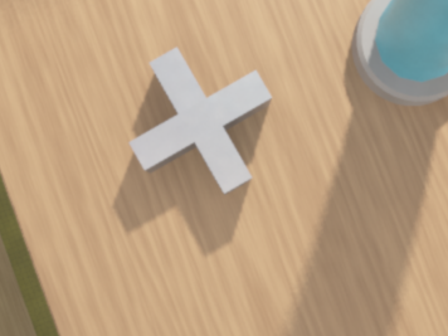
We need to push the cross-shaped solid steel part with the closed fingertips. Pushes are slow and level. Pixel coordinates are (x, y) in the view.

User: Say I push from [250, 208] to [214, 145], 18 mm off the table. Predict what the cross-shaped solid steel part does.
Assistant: It slides along with almost no turn.
